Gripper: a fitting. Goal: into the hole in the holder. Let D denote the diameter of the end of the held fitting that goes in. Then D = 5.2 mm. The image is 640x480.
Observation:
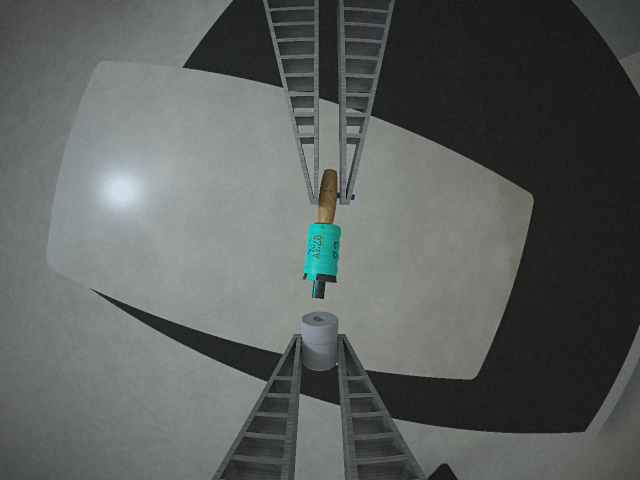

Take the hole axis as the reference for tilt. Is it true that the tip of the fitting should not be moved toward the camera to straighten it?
Yes
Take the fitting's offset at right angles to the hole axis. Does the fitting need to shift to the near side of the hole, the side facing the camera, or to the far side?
far
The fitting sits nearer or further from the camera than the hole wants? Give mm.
Nearer, 3.1 mm.
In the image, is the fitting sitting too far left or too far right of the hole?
Left
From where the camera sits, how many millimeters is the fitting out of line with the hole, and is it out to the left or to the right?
0.8 mm, to the left
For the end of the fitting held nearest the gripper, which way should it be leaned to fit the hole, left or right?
left
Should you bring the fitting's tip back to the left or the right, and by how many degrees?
The right, 5.8°
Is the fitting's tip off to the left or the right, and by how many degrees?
The left, 5.8°
